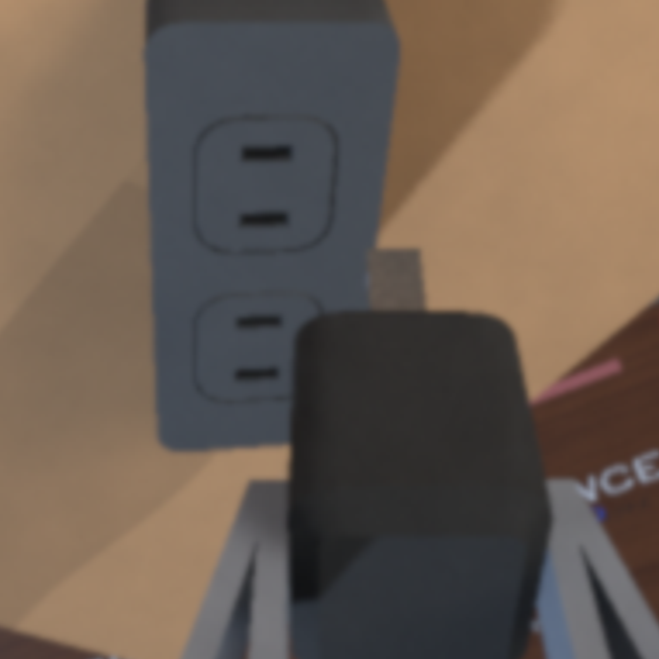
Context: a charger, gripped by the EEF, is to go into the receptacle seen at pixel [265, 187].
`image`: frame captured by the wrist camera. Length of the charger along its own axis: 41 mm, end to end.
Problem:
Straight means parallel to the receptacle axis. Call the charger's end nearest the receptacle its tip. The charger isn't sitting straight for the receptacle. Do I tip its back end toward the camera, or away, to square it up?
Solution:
Away

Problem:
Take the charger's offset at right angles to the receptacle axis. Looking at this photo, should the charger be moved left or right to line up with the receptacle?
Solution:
It should be moved left.

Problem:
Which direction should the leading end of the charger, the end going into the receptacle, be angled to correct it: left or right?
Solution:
left

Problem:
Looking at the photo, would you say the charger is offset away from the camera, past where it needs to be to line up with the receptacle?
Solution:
No

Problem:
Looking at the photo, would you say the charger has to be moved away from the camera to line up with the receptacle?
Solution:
Yes

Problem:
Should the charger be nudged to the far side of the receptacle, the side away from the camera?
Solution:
Yes
